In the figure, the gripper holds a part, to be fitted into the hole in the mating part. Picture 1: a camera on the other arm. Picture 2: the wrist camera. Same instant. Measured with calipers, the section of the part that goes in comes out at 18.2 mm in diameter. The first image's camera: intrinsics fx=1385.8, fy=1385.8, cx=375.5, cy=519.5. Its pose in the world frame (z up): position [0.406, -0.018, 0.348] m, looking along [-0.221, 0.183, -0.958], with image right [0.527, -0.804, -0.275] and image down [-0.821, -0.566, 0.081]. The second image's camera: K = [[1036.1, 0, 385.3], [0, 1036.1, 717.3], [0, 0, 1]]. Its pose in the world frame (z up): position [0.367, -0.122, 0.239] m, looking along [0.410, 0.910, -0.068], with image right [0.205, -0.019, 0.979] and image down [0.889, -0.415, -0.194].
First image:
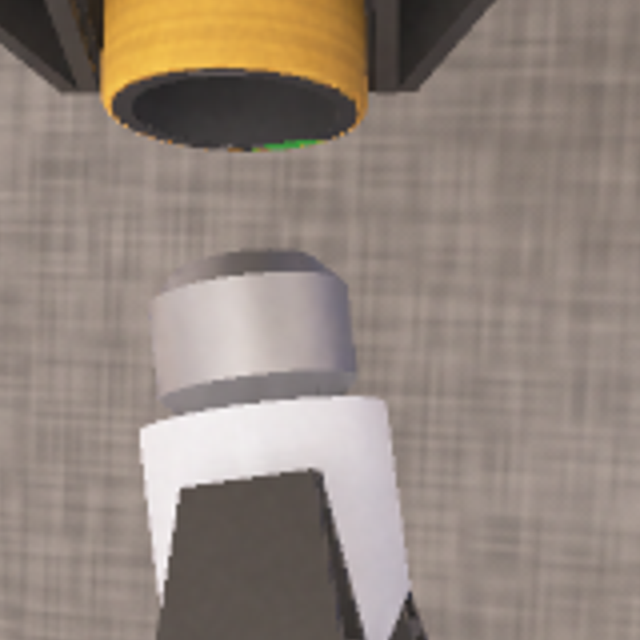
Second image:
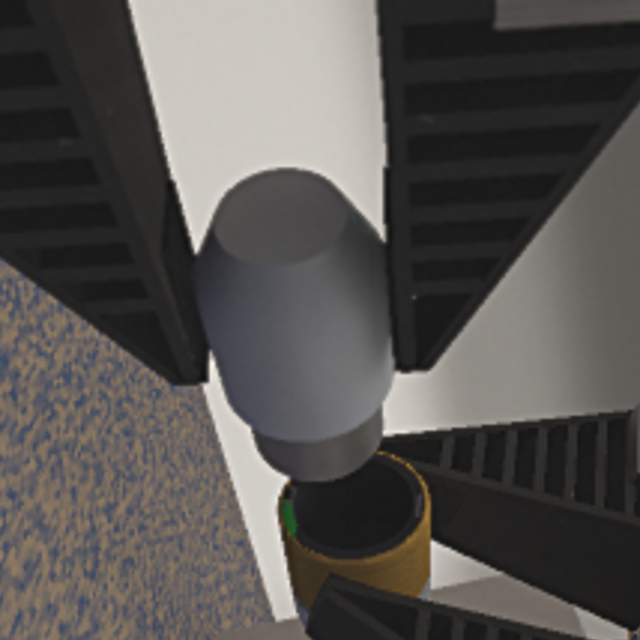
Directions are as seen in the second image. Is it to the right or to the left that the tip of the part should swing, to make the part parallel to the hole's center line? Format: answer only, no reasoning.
Left

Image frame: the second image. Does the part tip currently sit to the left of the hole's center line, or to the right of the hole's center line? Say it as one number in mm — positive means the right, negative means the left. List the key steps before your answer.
Tip at [320, 439], hole at [353, 503]
Gap along the axis ≈ 13.1 mm
Pushed straight in, it lands at [328, 503]
Its miss has a component of 24.2 px to the left
Scale that way ≈ 6.58 px/mm
Offset = 24.2 / 6.58 = 3.7 mm
=> -3.7

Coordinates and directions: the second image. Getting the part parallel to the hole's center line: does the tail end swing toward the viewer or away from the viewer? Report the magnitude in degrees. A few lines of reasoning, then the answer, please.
Tip at [320, 439]
30 mm back along its center line: [290, 273]
If it were straight, that would be at [296, 249]
The difference has a component of 20.7 px toward the viewer
At about 5.48 px/mm, that's 20.7 / 5.48 = 3.8 mm
Its tail end leans asin(3.8 / 30) = 7° that way, so its tip points away from the viewer
=> 7 degrees away
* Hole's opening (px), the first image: [236, 113]
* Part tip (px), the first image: [244, 267]
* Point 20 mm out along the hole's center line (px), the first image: [234, 336]
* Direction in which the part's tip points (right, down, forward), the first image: [-0.13, -0.99, 0.04]
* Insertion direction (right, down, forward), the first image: [0.00, -1.00, 0.04]
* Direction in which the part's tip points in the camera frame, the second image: [0.06, 0.39, 0.92]
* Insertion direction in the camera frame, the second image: [0.04, 0.51, 0.86]
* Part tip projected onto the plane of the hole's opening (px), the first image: [244, 126]
